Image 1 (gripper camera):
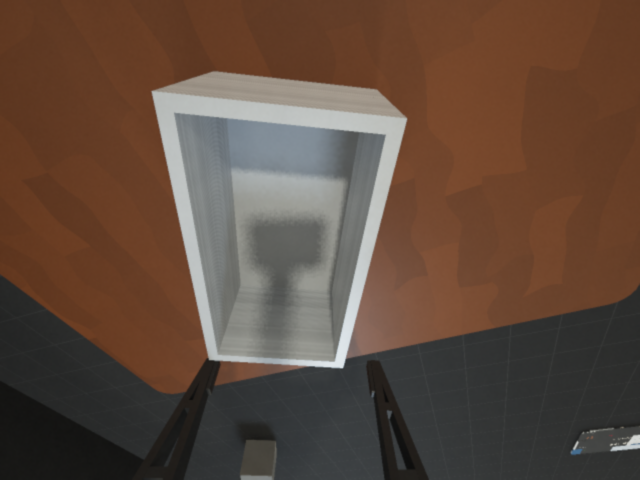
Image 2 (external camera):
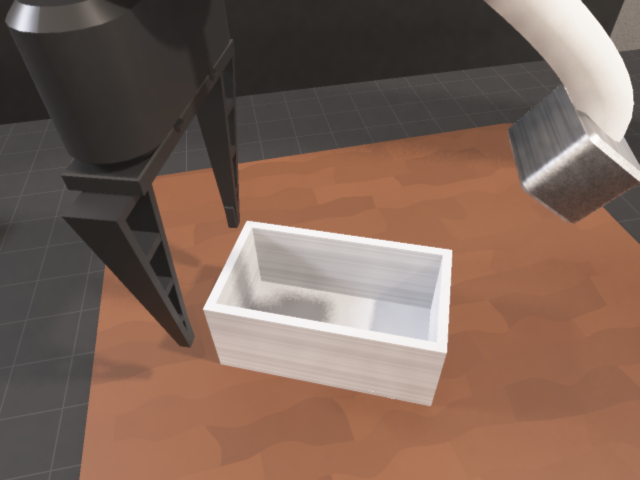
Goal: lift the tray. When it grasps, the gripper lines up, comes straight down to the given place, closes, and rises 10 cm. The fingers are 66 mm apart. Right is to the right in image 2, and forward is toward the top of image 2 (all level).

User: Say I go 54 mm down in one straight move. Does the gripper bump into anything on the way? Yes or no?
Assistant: Yes
